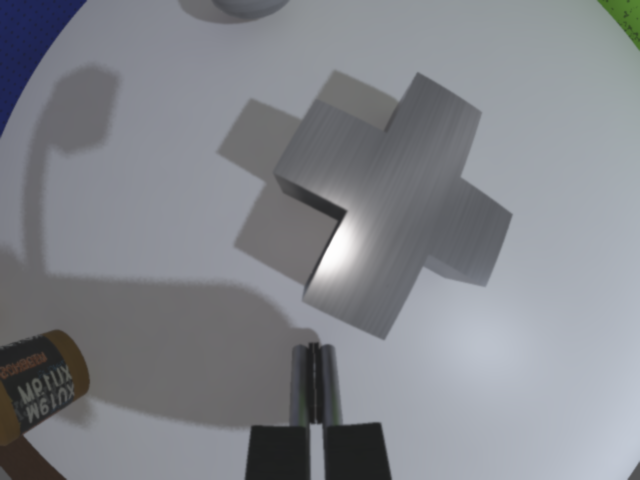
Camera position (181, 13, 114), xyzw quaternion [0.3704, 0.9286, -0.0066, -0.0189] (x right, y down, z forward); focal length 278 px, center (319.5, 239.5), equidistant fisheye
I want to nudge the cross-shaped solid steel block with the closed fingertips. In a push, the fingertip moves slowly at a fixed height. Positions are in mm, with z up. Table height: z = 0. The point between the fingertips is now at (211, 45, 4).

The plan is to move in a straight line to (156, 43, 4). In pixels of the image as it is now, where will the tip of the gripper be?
(408, 259)

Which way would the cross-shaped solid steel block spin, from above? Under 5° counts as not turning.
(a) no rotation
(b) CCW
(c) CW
b
